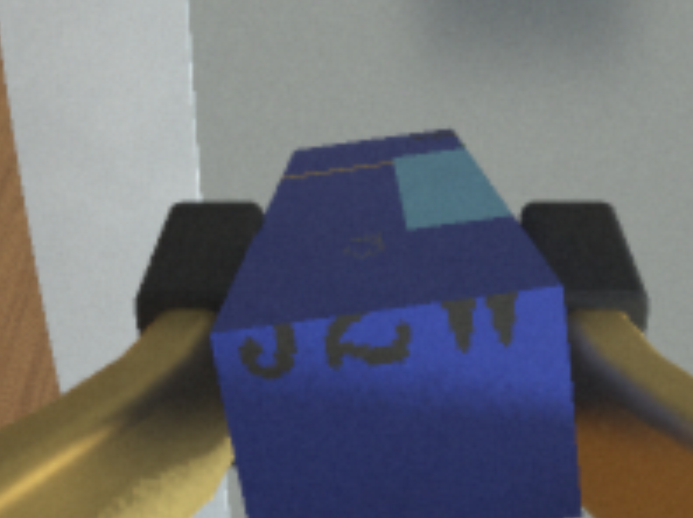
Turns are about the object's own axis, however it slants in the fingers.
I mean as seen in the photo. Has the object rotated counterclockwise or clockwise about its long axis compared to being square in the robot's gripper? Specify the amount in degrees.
Counterclockwise, 8°
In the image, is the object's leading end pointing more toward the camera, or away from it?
Away
